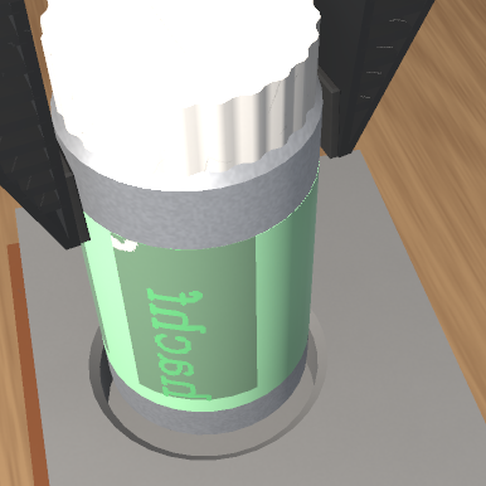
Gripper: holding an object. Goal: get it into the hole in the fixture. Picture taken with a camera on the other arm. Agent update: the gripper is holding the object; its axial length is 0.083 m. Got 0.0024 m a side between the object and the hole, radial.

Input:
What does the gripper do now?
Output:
It's lined up and straight, so slide it straight in.
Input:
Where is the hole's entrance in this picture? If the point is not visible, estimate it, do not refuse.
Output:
(209, 354)
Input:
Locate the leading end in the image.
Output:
(209, 354)
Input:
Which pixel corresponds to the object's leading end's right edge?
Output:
(296, 346)
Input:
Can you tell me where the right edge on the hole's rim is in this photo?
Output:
(317, 344)
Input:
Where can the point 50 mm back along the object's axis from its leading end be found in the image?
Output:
(195, 184)
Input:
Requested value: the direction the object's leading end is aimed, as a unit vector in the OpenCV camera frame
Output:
[-0.03, 0.62, 0.78]
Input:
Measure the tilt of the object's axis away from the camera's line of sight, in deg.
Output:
34.9 degrees
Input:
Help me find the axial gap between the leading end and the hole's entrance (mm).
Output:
0 mm
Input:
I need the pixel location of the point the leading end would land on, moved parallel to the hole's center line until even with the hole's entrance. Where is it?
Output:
(209, 354)
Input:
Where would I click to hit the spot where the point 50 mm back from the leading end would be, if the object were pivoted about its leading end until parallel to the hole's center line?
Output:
(195, 184)
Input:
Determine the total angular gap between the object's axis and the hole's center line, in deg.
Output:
0.0 degrees
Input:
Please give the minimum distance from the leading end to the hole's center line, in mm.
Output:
0 mm
